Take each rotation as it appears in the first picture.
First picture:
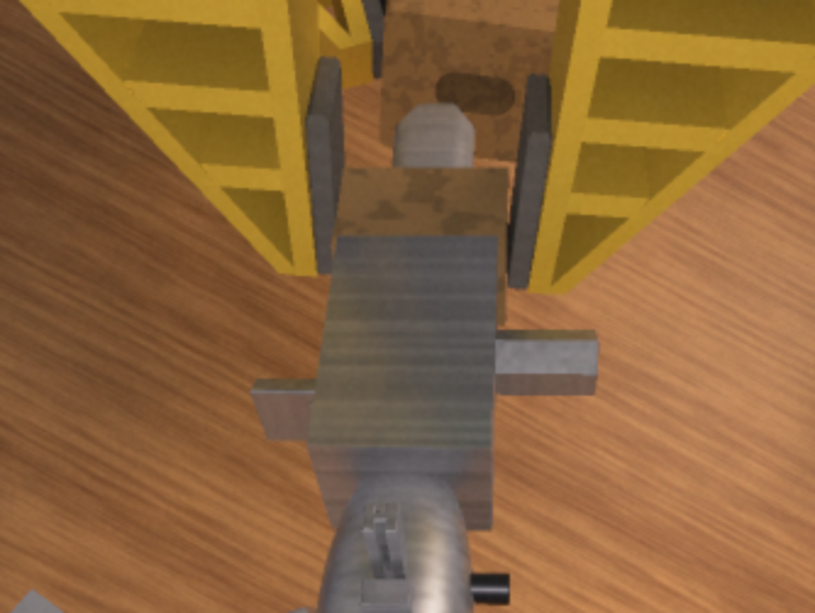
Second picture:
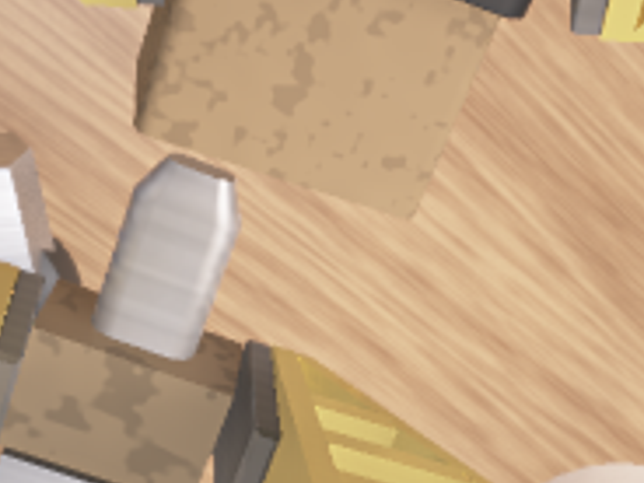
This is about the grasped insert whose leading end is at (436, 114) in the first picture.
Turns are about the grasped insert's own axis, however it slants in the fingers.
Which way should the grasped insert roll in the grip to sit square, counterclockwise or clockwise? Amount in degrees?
Clockwise, 6 degrees
